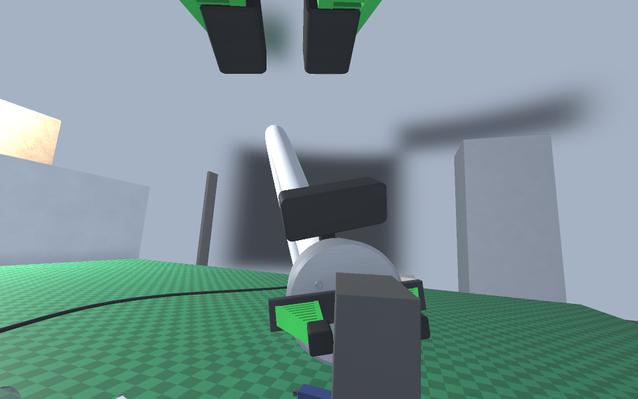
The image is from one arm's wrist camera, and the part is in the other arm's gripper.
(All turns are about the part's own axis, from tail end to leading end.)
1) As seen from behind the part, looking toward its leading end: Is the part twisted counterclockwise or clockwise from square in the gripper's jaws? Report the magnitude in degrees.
Counterclockwise, 8.7 deg
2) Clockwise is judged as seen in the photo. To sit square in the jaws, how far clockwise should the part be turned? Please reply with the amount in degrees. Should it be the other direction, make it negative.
-8.7
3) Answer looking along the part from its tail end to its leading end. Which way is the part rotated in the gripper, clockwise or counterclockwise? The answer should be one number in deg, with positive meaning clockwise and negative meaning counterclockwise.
-8.7
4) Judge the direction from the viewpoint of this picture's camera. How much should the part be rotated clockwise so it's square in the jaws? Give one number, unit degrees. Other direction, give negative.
-8.7
